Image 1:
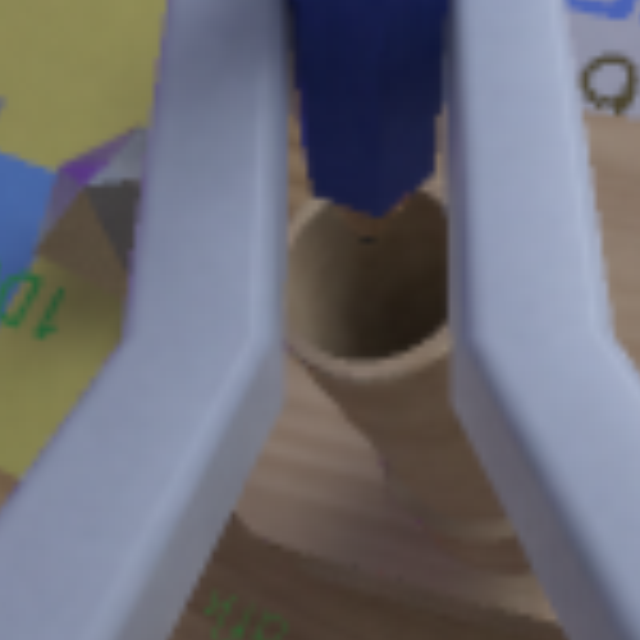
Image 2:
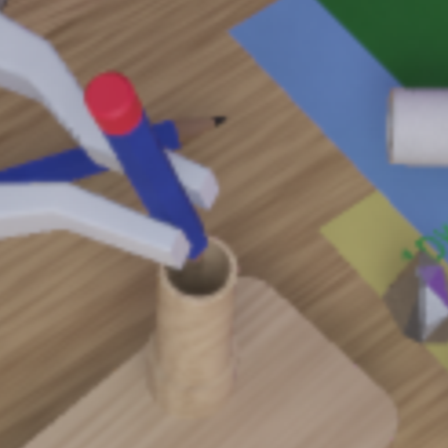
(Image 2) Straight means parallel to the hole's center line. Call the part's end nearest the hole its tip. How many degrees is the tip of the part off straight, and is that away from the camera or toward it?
13°, away from the camera

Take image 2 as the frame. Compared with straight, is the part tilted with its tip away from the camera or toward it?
It's tilted with its tip away from the camera.

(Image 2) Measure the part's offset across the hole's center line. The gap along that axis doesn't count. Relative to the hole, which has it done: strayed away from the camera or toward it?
toward

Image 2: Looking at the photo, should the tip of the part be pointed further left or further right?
It should be pointed further left.

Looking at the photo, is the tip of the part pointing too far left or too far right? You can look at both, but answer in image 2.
It's pointing too far right.

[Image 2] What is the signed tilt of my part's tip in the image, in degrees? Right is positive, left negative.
11°
